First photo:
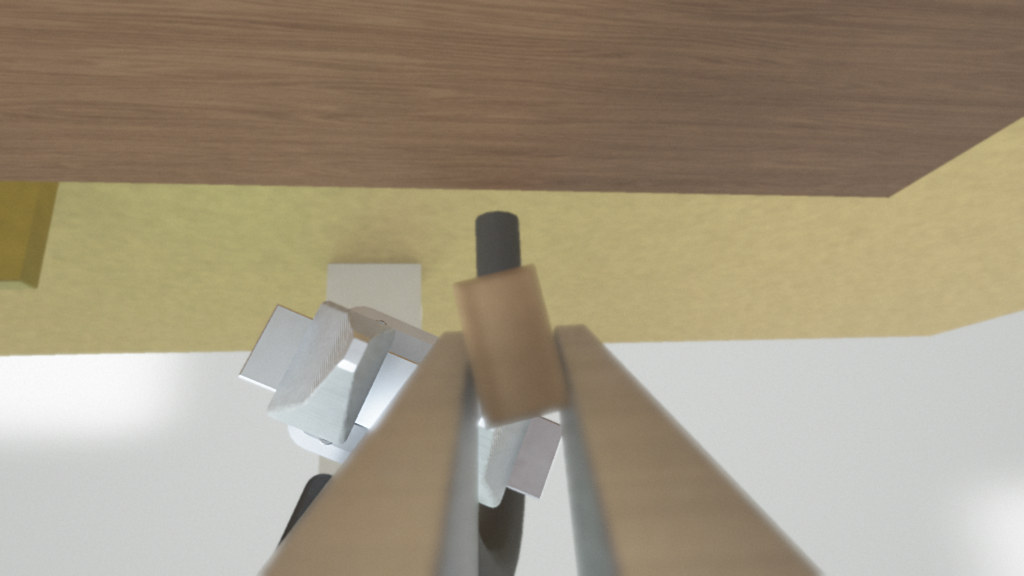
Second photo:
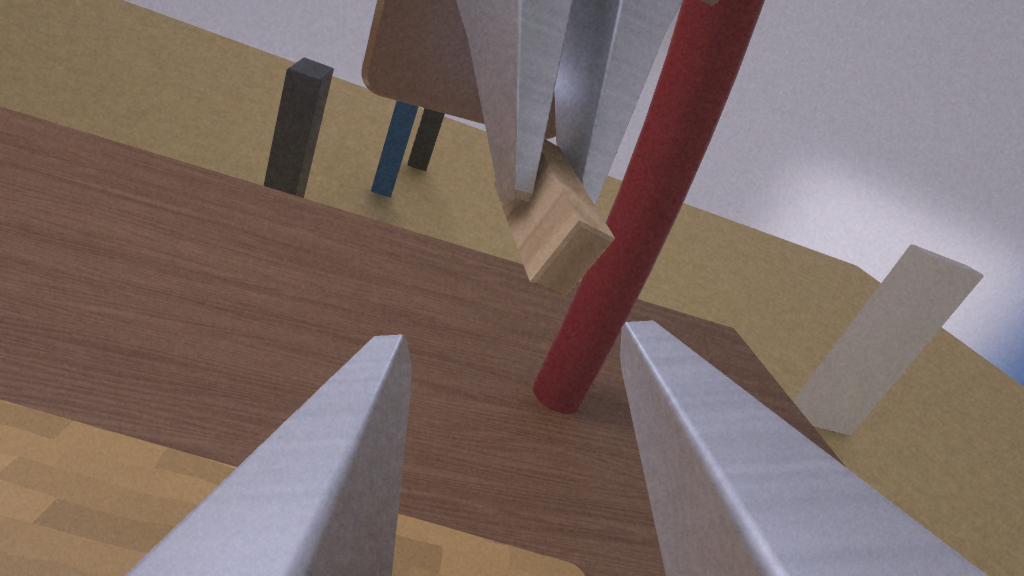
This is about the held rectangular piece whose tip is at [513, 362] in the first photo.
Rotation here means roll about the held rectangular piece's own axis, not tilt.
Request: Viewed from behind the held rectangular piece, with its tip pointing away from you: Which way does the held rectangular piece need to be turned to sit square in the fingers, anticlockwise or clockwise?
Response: Clockwise
